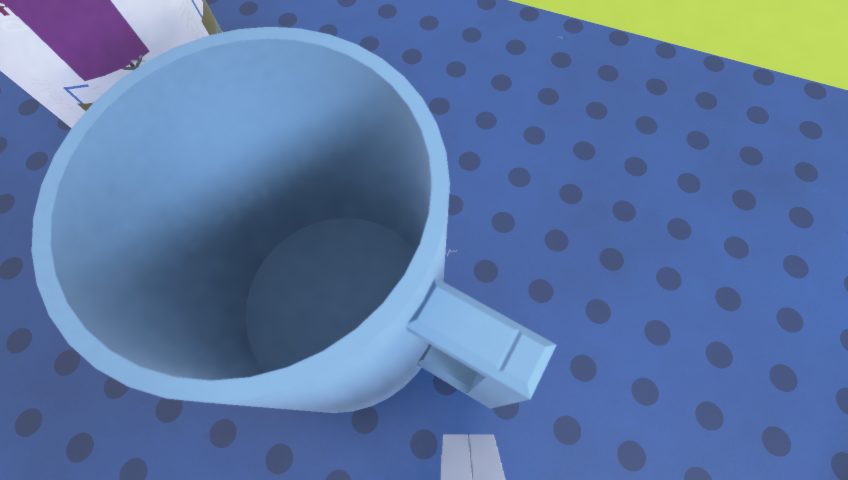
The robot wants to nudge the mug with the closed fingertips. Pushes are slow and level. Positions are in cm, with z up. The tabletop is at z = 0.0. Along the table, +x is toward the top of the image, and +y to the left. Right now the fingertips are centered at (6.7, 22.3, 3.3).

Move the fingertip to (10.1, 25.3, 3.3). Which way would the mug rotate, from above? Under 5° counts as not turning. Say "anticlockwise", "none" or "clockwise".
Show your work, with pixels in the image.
The push goes from (468, 446) to (374, 333).
In the image, it goes mostly up.
The center of mass is at (330, 282). Projected to the push's height, it's at (338, 292).
The push's line passes through the center of mass.
Pushing up, through the center of mass, slides it with almost no turn.
Answer: none
